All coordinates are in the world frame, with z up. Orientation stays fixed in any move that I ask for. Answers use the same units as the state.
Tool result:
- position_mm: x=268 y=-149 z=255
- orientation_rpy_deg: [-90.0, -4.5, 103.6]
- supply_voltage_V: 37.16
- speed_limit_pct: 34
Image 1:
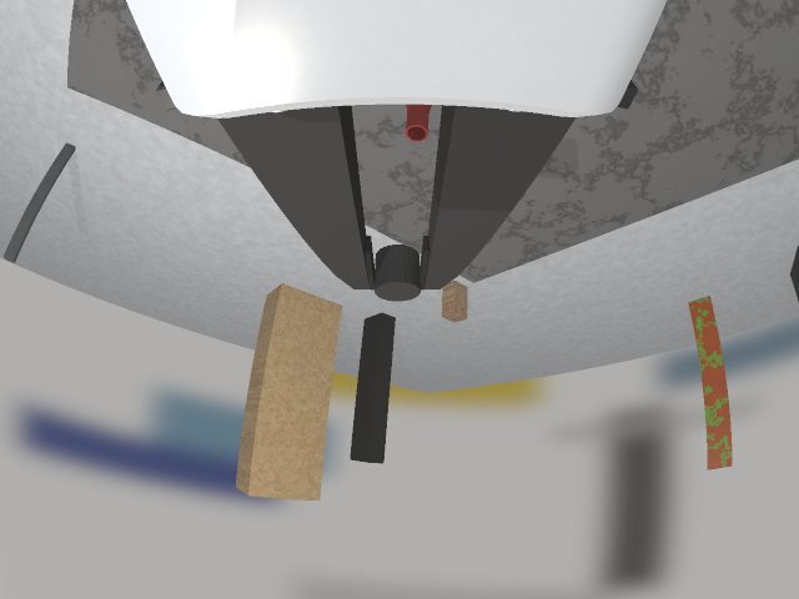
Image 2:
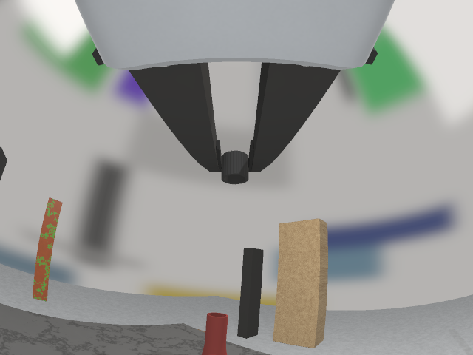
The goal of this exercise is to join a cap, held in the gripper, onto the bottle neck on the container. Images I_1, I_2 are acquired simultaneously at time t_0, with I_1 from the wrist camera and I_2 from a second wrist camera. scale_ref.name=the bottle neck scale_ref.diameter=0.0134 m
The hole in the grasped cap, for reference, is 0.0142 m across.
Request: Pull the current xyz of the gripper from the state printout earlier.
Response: x=268 y=-149 z=255
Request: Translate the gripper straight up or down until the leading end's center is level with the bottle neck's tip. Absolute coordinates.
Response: x=268 y=-149 z=166
